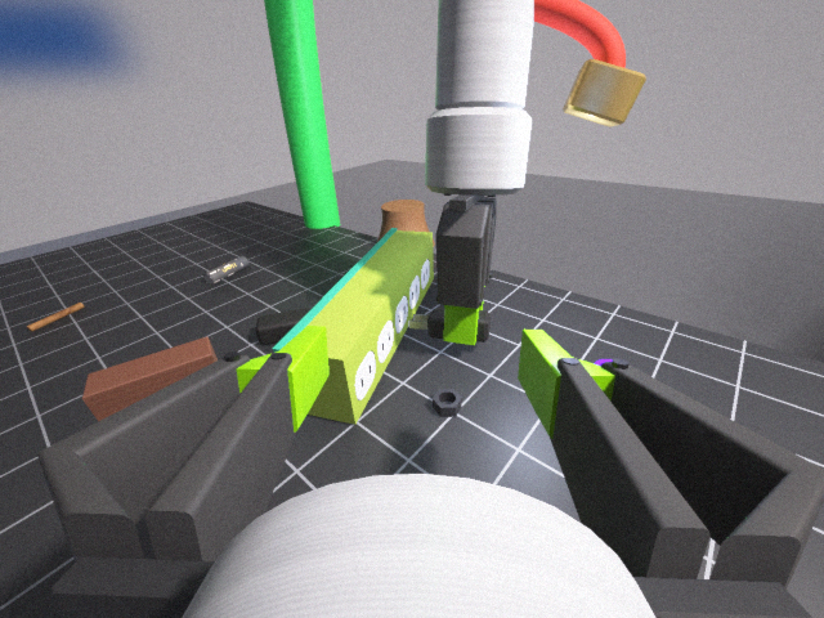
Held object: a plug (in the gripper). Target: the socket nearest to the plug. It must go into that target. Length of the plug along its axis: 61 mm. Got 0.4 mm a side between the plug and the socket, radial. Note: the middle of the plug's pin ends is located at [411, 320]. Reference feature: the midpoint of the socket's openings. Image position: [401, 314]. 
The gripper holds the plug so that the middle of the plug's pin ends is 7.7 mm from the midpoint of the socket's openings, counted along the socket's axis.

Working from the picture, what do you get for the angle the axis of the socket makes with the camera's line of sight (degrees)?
73
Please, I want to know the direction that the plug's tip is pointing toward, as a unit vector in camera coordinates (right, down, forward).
[-0.96, -0.06, 0.28]
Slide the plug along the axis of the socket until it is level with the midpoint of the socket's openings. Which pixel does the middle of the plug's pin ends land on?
[402, 319]
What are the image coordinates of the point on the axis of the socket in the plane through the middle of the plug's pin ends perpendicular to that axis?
[411, 315]
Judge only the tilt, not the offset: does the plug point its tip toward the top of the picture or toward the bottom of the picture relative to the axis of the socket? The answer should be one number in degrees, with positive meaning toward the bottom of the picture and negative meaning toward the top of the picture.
3
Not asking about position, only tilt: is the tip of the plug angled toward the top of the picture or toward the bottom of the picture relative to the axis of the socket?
down
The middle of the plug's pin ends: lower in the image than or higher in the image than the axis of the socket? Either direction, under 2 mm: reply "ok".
lower
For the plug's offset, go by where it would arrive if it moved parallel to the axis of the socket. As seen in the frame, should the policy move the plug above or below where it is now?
Above
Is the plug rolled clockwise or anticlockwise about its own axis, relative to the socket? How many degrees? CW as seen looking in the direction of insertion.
Can't tell exactly from this view: somewhere between 20° clockwise and 13° anticlockwise. A closer look or another angle would help.
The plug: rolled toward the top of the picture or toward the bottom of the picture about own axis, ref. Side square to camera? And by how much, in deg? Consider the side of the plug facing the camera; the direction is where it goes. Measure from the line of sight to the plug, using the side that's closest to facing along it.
Unclear from this view: somewhere between 1° down and 35° down. A closer look or another angle would help.
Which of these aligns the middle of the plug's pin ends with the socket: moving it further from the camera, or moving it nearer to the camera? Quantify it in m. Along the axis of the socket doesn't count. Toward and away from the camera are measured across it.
Unclear from this view: probably between 0.0060 m nearer and 0.0080 m further. I'd look again from closer, or from another side.
